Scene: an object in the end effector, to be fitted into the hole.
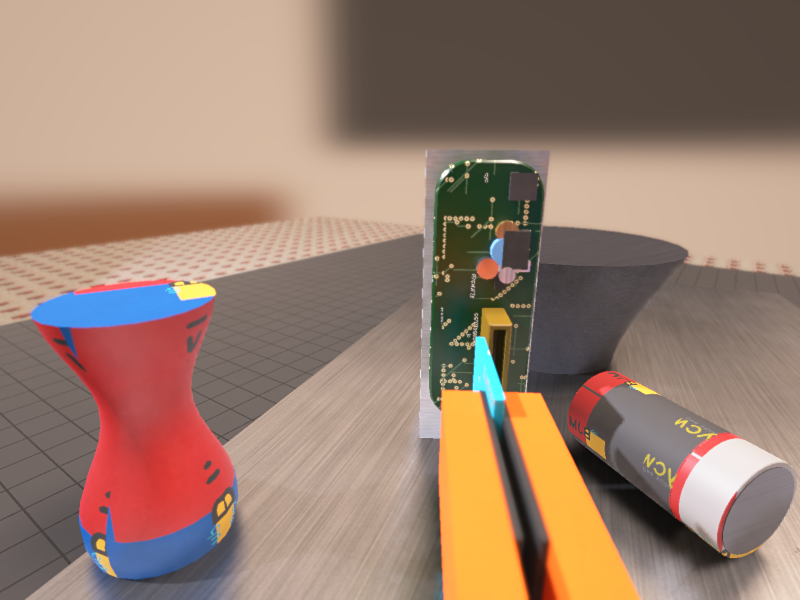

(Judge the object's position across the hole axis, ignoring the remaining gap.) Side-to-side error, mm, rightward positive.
-5.3 mm
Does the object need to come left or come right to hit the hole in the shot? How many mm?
Right, 5.3 mm
